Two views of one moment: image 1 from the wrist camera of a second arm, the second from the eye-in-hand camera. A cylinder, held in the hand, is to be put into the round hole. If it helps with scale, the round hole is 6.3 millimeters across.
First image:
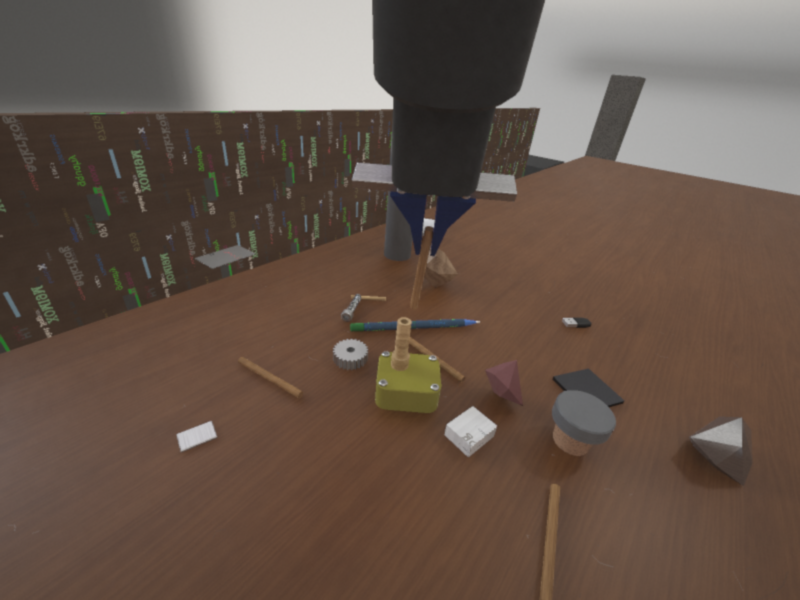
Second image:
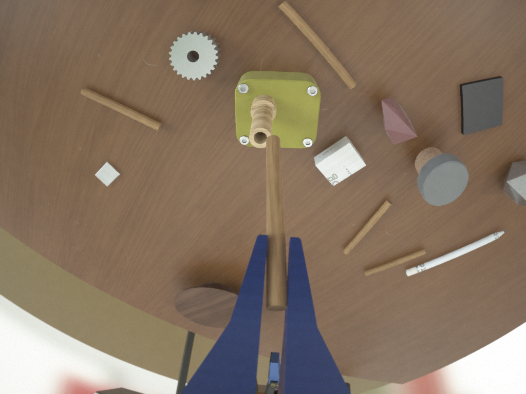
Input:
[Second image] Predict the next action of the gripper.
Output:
Tilt the cylinder's rear end 2.8° left and 12.8° towards the camera, pivoting on its tip. Move the cylinder 6 mm left and 5 mm away from the camera. Then slide it straight in.
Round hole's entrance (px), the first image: (404, 321)
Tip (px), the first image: (413, 306)
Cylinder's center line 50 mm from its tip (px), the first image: (424, 254)
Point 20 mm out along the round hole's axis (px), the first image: (407, 299)
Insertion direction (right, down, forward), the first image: [-0.08, 0.85, 0.52]
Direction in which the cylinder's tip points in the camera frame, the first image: [-0.11, 0.71, 0.70]
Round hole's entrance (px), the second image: (260, 138)
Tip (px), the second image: (273, 140)
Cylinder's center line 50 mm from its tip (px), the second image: (275, 244)
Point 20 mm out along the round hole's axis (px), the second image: (257, 159)
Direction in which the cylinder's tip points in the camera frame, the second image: [0.01, -0.78, 0.63]
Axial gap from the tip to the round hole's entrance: 11 mm
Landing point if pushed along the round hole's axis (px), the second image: (273, 129)
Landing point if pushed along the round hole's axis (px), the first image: (412, 318)
